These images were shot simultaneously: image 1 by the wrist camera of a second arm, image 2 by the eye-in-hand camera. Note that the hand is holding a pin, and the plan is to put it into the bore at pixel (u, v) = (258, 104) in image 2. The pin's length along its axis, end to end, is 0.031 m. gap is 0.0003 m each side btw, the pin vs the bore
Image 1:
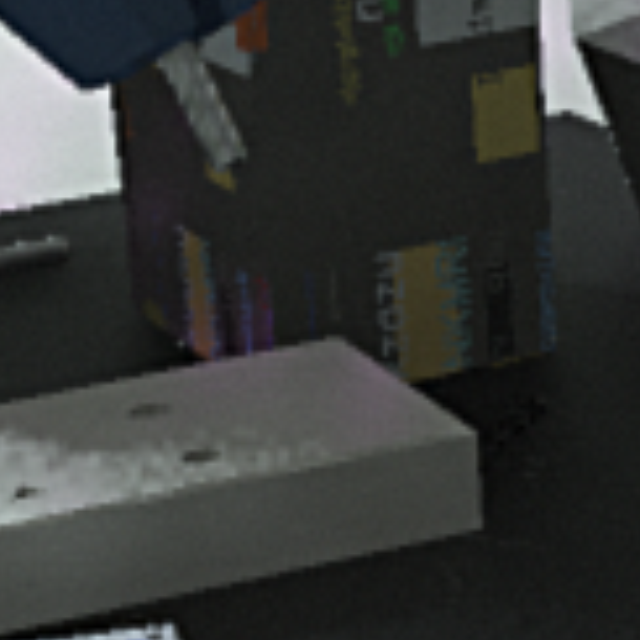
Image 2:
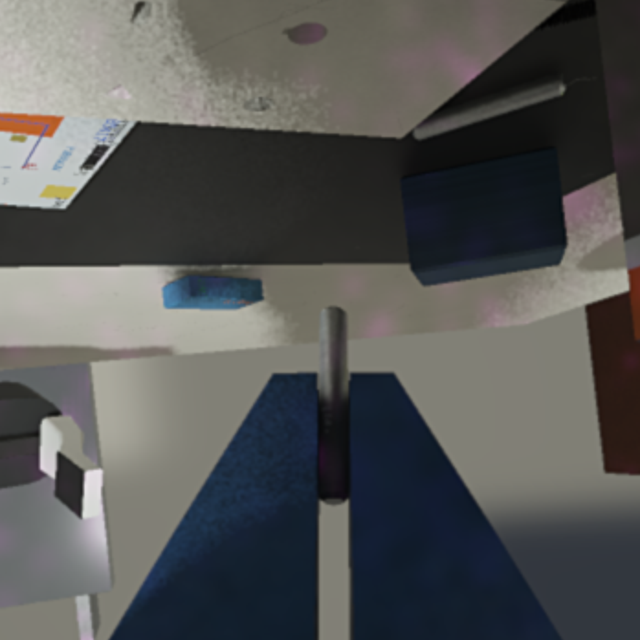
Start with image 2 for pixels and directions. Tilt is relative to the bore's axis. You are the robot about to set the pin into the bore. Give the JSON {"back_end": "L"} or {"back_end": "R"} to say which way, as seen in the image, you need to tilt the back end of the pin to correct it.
{"back_end": "R"}
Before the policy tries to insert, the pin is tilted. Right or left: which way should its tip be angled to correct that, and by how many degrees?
Left, 6 degrees
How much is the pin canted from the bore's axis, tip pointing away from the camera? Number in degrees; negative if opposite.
25
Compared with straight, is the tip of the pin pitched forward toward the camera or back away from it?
The tip is pitched back away from the camera.
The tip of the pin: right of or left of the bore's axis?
Right
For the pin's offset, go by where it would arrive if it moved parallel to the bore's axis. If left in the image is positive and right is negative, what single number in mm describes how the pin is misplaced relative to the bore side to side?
-7.9 mm
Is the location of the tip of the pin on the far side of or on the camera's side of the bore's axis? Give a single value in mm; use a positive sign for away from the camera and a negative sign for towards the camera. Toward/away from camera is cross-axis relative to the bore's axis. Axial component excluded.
1.6
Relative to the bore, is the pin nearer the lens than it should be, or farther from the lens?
Farther
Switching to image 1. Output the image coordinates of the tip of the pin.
(233, 168)
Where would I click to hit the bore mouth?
(200, 457)
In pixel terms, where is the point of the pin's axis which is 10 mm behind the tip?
(194, 88)
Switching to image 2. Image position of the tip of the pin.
(333, 311)
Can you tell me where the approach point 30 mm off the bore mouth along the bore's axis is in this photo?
(280, 297)
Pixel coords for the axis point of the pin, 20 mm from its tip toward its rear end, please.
(333, 428)
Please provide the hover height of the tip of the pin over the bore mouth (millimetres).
32.8
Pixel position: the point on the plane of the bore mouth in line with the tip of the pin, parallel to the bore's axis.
(309, 103)
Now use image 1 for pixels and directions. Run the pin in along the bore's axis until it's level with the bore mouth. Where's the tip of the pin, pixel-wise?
(259, 439)
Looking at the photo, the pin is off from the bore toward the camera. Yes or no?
No
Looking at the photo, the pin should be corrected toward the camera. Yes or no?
Yes
